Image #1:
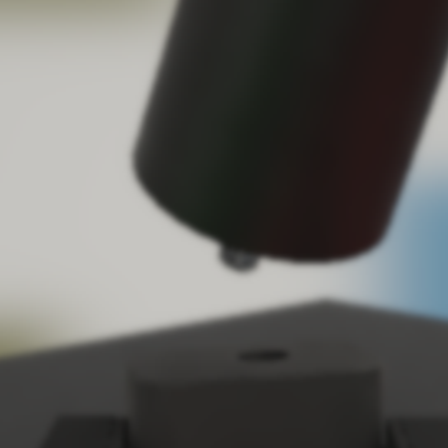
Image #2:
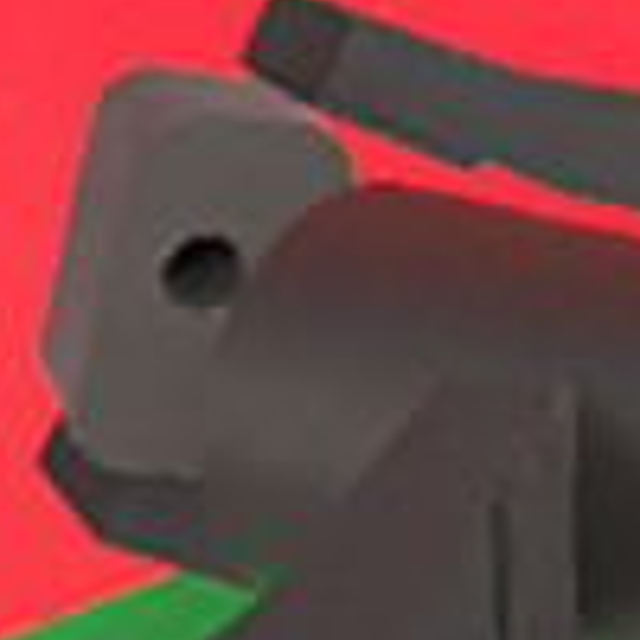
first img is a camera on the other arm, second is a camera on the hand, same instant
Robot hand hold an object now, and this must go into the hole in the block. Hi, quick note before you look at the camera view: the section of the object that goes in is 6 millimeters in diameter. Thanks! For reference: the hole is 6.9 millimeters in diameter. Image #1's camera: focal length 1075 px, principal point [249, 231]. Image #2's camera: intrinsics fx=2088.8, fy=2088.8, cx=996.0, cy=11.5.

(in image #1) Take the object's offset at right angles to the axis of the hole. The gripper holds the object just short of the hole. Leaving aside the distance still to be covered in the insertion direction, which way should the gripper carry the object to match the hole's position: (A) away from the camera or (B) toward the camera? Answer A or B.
A

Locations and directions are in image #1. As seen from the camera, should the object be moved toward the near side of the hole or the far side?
far

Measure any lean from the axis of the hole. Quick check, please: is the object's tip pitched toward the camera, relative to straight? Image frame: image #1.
No

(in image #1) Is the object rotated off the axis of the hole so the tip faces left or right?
Left

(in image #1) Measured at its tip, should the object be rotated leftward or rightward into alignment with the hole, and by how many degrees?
Rightward, 16°
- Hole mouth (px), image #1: [263, 355]
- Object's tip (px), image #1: [237, 260]
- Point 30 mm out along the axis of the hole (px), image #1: [258, 134]
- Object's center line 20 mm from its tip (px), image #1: [279, 132]
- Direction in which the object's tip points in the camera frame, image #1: [-0.26, 0.80, 0.54]
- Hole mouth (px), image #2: [204, 274]
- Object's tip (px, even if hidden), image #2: [243, 362]
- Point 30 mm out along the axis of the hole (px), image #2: [292, 385]
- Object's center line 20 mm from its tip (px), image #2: [433, 404]
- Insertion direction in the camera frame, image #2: [-0.54, -0.18, 0.83]
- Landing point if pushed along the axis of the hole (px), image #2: [207, 314]
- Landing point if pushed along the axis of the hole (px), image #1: [239, 358]

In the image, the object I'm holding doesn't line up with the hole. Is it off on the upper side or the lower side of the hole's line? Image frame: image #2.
lower

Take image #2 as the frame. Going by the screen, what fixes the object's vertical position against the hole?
Bring it higher
